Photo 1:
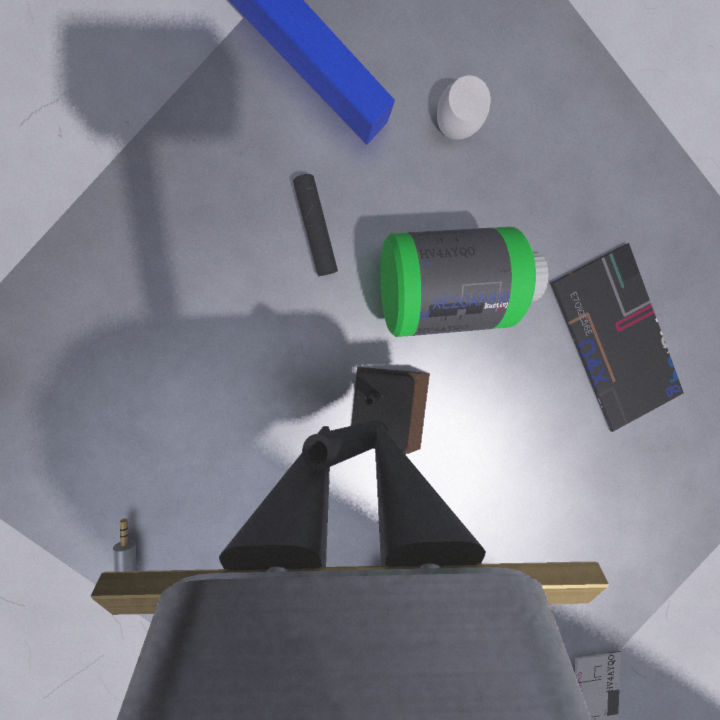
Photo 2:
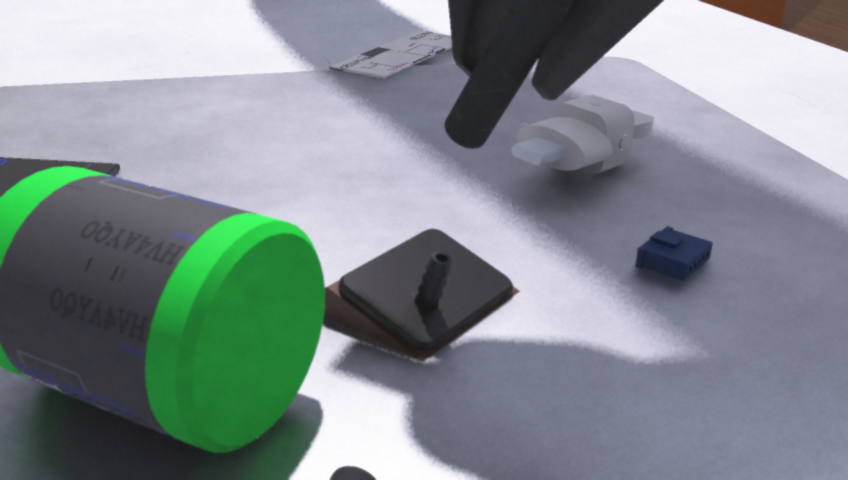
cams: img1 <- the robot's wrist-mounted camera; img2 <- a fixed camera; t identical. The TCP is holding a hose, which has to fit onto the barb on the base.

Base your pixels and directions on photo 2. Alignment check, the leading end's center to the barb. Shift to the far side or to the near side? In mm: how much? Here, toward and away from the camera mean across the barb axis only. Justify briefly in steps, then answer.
Photo 2: leading end at [464, 132], barb at [441, 257]
Photo 1: leading end at [376, 433], barb at [369, 401]
Let g be the gap along the axis, d the offset away from photo 2's camera, and s the offset to the right in photo 2
s ≈ -4.2 mm
In photo 2 it looks 29.1 mm out along the axis: 0.8 g + 0.59 d + 0.01 s = 29.1
In photo 1 it looks 10.2 mm across the axis (right is positive): 0.86 d - 0.51 s = 10.2
Solving: g = 29.5 mm, d = 9.4 mm
Answer: Near side, 9.4 mm
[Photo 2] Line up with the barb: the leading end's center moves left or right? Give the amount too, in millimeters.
Right, 4.2 mm
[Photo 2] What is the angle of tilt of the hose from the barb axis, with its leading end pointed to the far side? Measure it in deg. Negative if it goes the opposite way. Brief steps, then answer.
If it were straight, the hose would be seen about 62° from end-on
It's seen about 50° from end-on
Its tail end leans 62 - 50 = 12° to the near side, so its leading end points to the far side
Answer: +12
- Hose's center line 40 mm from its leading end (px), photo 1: [328, 448]
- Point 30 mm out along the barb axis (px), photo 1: [358, 415]
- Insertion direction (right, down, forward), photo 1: [0.18, -0.08, 0.98]
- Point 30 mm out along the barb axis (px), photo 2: [477, 154]
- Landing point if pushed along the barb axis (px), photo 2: [432, 231]
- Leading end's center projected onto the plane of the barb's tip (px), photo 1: [384, 416]
